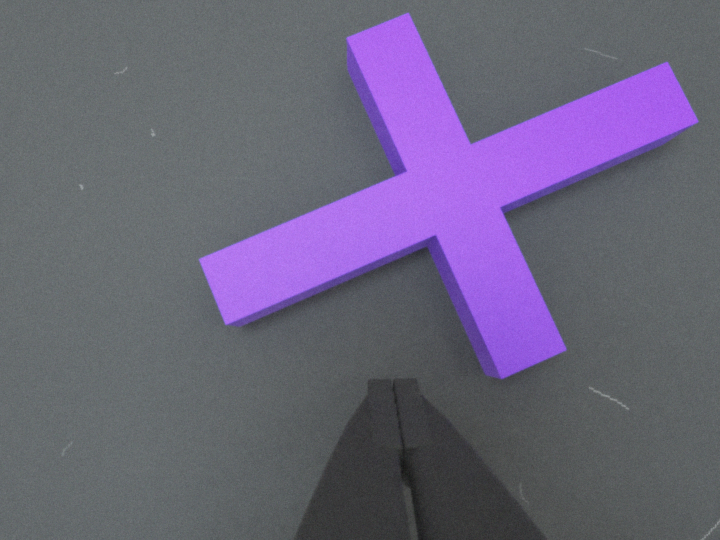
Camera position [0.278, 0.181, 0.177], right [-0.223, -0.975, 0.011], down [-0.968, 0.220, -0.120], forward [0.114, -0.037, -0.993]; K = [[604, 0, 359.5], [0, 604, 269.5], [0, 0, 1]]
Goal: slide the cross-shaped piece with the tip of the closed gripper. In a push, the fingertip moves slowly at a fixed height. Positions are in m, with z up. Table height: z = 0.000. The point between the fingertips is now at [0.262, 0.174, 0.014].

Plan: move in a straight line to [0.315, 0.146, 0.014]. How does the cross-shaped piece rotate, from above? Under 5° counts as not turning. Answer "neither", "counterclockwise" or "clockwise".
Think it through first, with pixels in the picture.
The push goes from [392, 395] to [450, 183].
In the picture, it goes mostly up.
The center of mass is at [447, 197]. Projected to the push's height, it's at [450, 193].
The push's line passes through the center of mass.
Pushing up, through the center of mass, slides it with almost no turn.
Answer: neither

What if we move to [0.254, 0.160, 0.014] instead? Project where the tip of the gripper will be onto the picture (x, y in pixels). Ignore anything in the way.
[454, 413]

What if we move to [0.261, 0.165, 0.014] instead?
[429, 394]
